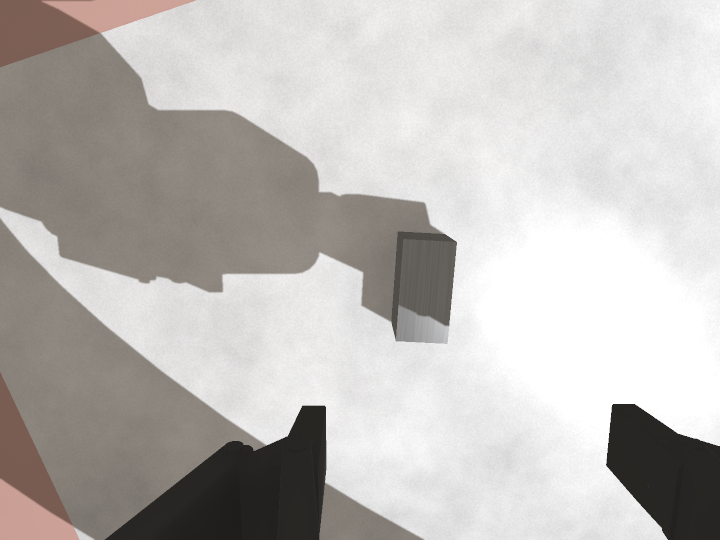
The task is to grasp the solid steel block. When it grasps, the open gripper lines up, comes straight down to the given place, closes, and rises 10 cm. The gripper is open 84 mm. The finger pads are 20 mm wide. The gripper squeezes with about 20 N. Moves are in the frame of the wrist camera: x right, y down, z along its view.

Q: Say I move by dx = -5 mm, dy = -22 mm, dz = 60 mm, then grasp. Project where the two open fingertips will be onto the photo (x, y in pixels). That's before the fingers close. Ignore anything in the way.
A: (323, 335) and (525, 334)

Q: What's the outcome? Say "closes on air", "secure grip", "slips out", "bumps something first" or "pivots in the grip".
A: closes on air

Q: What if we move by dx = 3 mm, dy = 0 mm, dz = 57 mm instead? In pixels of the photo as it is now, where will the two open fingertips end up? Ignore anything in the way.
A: (342, 391) and (547, 390)

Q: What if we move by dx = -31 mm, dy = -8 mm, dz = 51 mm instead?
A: (255, 373) and (466, 372)

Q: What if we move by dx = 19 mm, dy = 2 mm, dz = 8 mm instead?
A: (388, 434) and (657, 432)

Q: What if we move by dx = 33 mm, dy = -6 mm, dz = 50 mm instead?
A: (419, 381) and (631, 380)
